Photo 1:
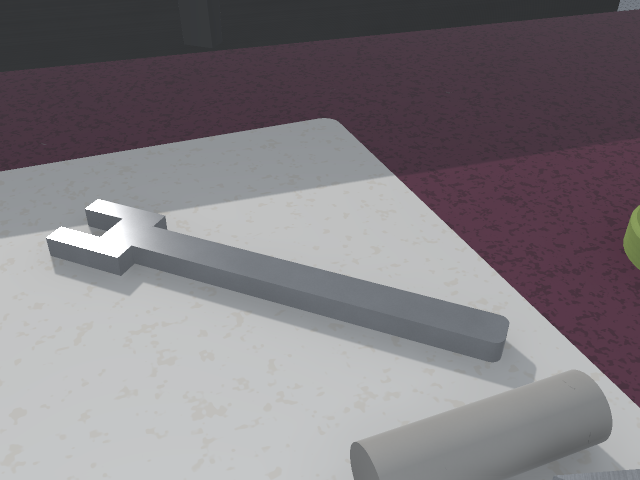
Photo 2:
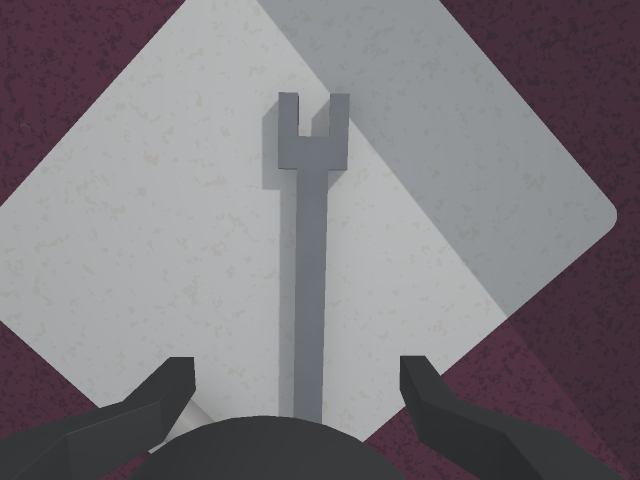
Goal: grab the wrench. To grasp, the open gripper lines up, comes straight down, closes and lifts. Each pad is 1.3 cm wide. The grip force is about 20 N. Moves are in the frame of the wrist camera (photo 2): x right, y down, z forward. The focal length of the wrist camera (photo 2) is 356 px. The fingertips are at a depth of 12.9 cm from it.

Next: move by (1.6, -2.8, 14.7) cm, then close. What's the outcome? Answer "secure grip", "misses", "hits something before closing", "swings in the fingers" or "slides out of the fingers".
secure grip

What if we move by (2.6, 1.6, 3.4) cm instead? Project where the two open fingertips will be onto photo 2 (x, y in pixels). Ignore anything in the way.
(277, 380) and (440, 379)

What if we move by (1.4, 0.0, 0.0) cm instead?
(234, 373) and (439, 372)
